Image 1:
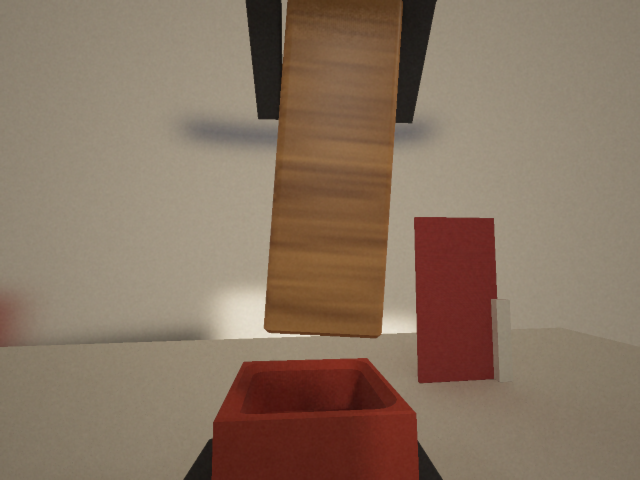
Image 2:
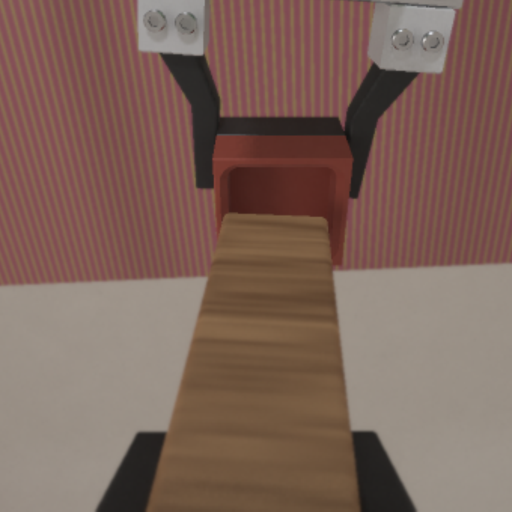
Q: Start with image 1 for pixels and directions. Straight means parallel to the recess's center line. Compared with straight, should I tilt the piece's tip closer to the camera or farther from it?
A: Closer to the camera.

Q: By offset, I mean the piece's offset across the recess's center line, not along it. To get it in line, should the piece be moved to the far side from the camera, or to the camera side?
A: To the camera side, 3.2 mm.

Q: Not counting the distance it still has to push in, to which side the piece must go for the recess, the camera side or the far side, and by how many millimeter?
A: To the camera side, 3.2 mm.

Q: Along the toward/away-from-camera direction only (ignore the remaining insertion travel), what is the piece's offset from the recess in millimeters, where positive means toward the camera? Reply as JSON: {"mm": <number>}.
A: {"mm": -3.2}

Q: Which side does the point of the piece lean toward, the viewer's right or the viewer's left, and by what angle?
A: The viewer's left, 4.4°

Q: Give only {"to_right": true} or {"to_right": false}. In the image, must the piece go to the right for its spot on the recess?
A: {"to_right": false}

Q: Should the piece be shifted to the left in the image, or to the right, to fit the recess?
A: It should be shifted to the left.

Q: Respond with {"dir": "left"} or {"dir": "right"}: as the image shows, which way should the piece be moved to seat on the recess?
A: {"dir": "left"}
